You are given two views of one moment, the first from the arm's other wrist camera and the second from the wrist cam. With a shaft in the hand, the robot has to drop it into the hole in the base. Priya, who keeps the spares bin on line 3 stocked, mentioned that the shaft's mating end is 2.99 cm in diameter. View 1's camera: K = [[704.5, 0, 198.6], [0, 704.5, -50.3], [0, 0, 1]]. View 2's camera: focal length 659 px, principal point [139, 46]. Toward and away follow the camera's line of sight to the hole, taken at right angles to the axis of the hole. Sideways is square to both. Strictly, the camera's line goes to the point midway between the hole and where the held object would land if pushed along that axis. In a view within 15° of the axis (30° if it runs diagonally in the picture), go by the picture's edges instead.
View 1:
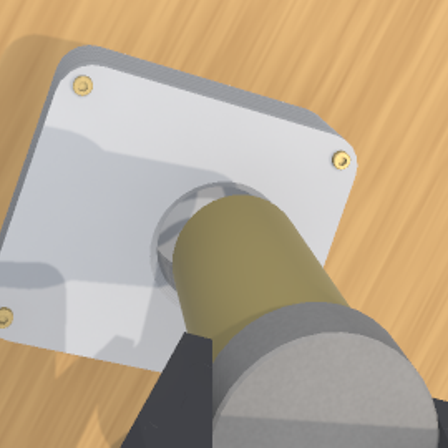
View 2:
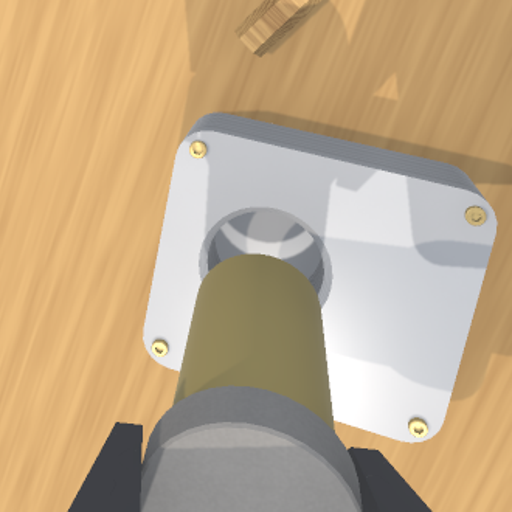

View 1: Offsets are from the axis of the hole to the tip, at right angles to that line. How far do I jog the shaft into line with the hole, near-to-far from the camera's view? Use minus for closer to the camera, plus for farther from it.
+3 mm
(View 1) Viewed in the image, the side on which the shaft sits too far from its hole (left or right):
Right
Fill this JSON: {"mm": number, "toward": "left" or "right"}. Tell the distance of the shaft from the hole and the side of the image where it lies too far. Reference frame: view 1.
{"mm": 3, "toward": "right"}
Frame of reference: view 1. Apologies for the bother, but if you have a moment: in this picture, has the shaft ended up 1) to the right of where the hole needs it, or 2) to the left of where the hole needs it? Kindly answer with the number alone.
1
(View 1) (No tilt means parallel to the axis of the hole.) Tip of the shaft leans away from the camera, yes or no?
Yes
